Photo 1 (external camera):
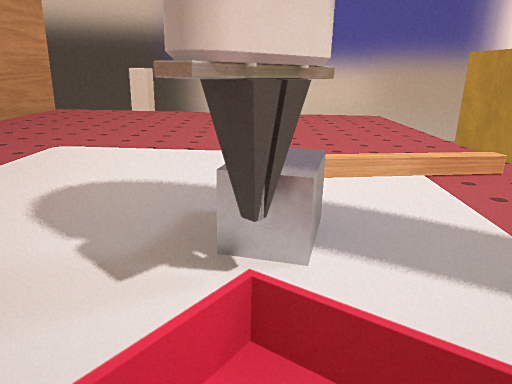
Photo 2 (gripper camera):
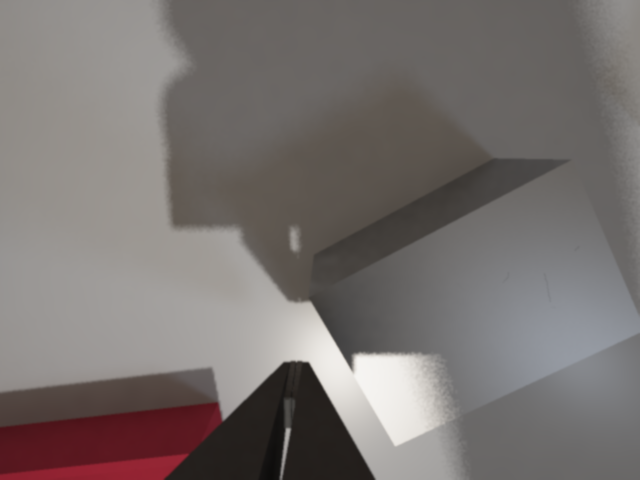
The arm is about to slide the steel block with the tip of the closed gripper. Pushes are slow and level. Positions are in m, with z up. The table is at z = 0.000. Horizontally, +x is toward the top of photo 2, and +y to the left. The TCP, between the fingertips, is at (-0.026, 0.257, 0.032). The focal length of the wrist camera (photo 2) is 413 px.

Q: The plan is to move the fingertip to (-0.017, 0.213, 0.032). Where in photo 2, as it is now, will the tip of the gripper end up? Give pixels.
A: (430, 348)

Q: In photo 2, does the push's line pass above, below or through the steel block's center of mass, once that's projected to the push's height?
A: Below it

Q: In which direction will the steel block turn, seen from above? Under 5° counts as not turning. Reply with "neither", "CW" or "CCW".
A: CCW
